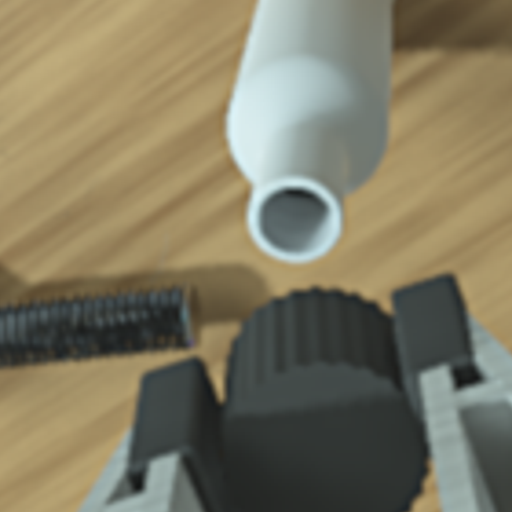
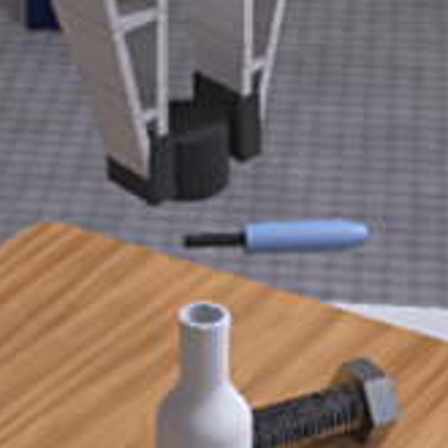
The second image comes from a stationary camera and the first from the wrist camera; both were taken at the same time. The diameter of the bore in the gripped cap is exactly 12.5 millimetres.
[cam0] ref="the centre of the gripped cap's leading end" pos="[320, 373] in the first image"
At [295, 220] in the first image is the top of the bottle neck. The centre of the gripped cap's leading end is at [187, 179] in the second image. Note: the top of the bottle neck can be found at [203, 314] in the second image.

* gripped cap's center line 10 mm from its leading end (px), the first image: [324, 431]
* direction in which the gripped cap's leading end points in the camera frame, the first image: [0.00, -0.26, 0.96]
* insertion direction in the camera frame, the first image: [0.08, -0.33, 0.94]
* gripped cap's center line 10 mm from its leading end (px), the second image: [184, 138]
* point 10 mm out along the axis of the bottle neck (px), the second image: [203, 273]
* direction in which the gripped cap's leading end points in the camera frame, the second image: [0.08, 0.89, 0.45]
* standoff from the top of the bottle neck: 33.5 mm
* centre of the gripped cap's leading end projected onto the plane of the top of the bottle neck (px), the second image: [186, 321]
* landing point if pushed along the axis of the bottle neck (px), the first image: [335, 208]

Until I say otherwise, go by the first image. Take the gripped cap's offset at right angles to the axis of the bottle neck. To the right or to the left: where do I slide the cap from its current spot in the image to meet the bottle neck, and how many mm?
To the left, 4.3 mm

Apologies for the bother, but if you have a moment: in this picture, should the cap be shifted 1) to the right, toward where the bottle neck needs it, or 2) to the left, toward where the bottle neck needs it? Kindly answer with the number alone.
2

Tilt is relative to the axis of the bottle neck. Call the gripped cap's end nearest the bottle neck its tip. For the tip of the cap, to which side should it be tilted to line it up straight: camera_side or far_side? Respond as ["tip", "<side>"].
["tip", "camera_side"]

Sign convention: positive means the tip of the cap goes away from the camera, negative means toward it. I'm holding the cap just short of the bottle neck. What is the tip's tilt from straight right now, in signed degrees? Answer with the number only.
5

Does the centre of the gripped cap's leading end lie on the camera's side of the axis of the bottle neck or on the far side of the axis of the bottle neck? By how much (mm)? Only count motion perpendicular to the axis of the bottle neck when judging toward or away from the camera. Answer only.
camera's side, 2.1 mm

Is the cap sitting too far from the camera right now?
No
